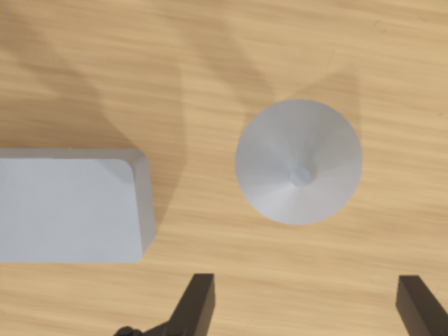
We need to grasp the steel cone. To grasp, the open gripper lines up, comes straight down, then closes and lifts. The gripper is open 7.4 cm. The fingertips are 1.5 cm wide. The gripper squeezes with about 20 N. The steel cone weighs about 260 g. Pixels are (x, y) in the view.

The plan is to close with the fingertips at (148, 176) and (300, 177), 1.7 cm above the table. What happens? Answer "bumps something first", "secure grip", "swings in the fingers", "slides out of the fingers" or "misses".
bumps something first
